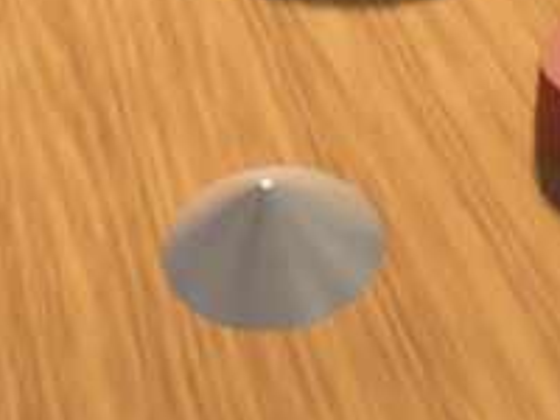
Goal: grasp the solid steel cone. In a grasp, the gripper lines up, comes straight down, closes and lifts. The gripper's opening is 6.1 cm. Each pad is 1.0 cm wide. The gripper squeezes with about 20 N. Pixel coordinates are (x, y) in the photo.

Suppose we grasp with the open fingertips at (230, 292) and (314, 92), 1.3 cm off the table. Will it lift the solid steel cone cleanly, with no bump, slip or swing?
No.
